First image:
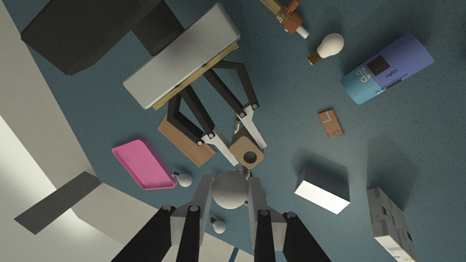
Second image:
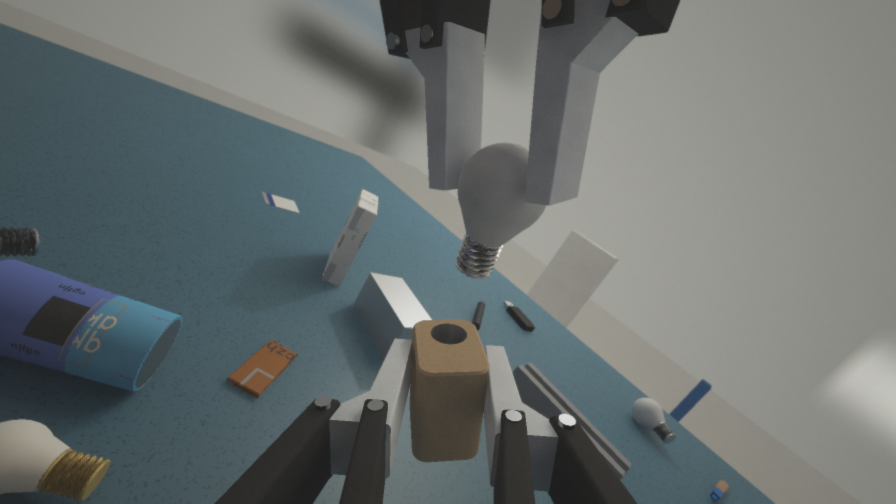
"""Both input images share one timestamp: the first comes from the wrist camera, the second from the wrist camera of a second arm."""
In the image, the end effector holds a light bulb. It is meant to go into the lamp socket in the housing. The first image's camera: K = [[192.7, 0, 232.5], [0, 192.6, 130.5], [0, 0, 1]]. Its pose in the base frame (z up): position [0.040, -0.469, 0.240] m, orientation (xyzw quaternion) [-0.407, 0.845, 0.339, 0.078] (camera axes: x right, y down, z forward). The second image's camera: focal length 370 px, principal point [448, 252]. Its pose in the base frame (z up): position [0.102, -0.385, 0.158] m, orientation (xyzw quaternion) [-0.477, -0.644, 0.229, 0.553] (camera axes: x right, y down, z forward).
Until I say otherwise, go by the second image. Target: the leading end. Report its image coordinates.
[472, 268]
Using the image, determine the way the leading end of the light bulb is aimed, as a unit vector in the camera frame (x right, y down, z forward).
[-0.27, 0.82, 0.51]
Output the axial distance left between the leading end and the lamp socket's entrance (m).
0.0296 m
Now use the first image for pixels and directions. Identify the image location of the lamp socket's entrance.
[250, 157]
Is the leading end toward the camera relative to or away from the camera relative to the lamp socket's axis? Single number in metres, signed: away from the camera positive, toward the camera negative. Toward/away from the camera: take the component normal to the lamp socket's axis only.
0.0024
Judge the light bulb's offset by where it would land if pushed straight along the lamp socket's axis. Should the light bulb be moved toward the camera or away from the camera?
toward the camera
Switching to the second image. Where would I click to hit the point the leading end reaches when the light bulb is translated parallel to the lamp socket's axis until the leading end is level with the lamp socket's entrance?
[465, 337]
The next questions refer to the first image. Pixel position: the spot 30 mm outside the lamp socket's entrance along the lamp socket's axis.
[249, 170]
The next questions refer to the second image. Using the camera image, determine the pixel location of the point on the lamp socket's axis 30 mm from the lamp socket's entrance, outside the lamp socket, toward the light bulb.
[455, 263]
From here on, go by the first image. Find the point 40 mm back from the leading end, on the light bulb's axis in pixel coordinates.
[225, 195]
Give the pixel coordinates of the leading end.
[242, 172]
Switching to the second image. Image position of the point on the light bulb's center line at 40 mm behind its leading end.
[512, 164]
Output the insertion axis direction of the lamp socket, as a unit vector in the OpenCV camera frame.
[-0.07, 0.93, 0.36]
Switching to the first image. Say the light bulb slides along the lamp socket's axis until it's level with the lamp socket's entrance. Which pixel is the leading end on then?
[244, 159]
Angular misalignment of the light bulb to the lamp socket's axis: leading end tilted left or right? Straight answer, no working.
Right
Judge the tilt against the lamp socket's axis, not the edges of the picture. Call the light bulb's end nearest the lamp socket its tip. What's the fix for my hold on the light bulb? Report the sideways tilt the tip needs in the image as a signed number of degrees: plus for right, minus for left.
-16°
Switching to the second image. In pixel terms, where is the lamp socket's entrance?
[448, 333]
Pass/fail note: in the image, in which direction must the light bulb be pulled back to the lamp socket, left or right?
Left
